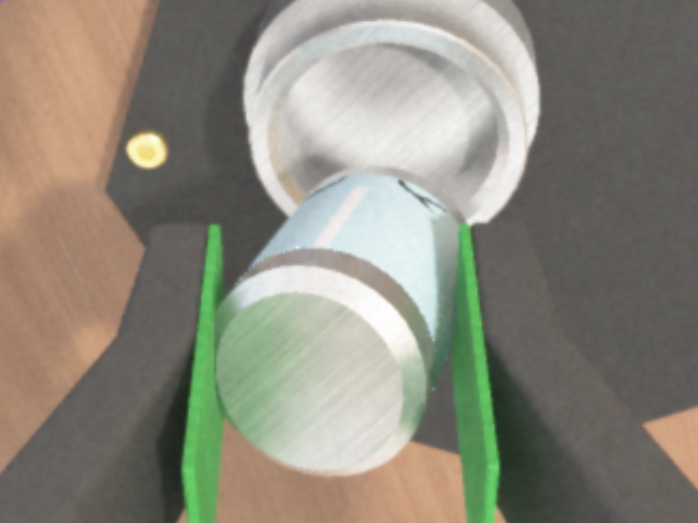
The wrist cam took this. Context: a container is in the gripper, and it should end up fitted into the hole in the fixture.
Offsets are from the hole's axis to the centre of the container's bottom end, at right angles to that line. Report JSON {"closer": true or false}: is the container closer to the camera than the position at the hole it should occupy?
{"closer": false}

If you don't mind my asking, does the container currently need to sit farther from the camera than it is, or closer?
closer

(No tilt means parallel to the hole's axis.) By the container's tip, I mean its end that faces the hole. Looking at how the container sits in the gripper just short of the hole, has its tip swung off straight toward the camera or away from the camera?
Its tip has swung 13° away from the camera.

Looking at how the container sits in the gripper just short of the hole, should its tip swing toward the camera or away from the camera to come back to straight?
Its tip should swing 13° toward the camera.
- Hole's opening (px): [387, 144]
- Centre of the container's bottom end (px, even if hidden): [386, 250]
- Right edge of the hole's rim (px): [498, 152]
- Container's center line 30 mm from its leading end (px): [320, 361]
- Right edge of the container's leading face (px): [464, 263]
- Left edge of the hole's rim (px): [277, 137]
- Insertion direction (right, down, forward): [0.06, -0.48, 0.87]
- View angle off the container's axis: 28°
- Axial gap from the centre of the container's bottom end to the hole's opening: 13.0 mm
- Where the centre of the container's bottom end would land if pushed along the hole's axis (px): [390, 191]
